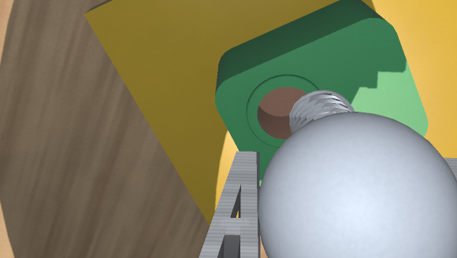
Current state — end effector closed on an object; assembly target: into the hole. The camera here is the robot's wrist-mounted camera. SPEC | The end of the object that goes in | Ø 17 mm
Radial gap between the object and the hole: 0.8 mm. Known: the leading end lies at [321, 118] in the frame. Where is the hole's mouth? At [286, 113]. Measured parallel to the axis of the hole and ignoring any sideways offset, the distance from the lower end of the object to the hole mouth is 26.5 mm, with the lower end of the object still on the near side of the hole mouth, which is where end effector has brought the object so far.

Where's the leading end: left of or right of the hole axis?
right
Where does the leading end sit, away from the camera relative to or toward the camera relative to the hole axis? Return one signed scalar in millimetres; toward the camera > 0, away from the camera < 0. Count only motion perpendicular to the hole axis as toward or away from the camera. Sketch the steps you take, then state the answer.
Leading end at [321, 118], hole at [286, 113]
Gap along the axis ≈ 26.5 mm
Pushed straight in, it lands at [306, 80]
Its miss has a component of 26.0 px toward the camera
Scale that way ≈ 2.9 px/mm
Offset = 26.0 / 2.9 = 9.0 mm
=> 9.0
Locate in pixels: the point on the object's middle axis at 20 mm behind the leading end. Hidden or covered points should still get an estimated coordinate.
[336, 158]
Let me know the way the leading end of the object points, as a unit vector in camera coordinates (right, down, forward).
[-0.02, -0.34, 0.94]
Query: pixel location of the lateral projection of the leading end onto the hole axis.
[296, 156]
